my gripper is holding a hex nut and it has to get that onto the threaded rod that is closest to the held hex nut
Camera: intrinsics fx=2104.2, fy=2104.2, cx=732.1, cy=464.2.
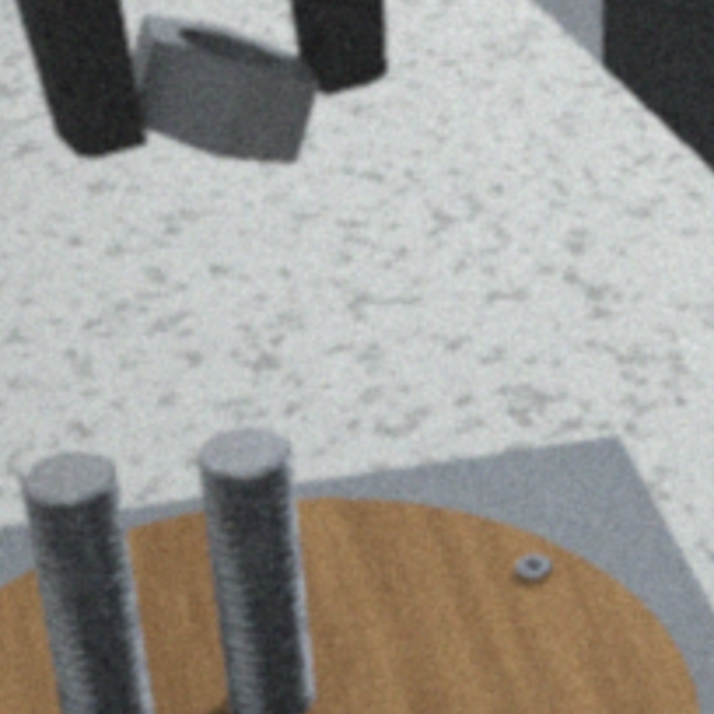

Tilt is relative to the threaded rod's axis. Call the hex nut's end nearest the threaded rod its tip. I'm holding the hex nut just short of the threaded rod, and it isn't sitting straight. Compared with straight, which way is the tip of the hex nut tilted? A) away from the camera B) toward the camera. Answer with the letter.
B
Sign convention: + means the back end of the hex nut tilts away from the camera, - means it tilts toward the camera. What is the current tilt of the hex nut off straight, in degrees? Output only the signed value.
+8
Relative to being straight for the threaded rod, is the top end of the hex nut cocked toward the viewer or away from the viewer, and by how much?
Away from the viewer, 8°
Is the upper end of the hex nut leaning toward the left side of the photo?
No
